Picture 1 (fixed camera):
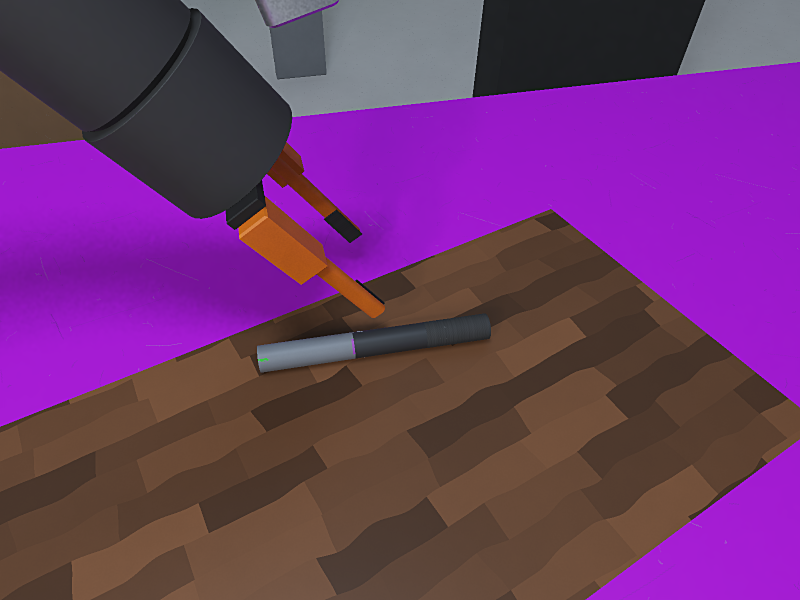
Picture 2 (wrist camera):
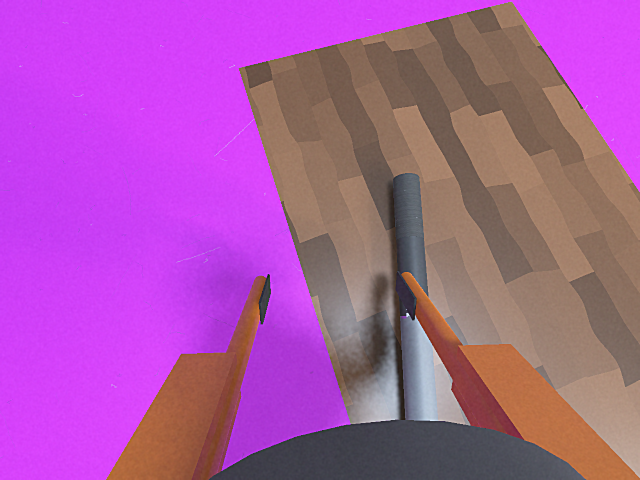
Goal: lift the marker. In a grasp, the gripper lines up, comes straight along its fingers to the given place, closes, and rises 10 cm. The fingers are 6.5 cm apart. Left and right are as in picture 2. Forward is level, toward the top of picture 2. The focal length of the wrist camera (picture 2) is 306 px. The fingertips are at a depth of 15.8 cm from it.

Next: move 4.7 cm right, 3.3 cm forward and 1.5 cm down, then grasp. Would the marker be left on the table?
No.

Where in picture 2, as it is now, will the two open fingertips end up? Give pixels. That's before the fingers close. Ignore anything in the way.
(355, 232) and (463, 230)

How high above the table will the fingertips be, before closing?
0.9 cm

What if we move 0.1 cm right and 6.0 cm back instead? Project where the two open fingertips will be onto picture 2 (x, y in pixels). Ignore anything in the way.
(266, 413) and (407, 408)

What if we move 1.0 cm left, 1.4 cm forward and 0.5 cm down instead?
(255, 259) and (374, 256)

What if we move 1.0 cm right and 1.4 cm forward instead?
(290, 257) and (412, 254)

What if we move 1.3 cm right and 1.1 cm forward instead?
(296, 262) and (419, 259)

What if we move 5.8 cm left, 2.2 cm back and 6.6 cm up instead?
(27, 327) and (258, 321)

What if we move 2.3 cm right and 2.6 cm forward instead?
(314, 235) and (434, 232)

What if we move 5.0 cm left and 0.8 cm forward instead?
(175, 267) and (300, 264)
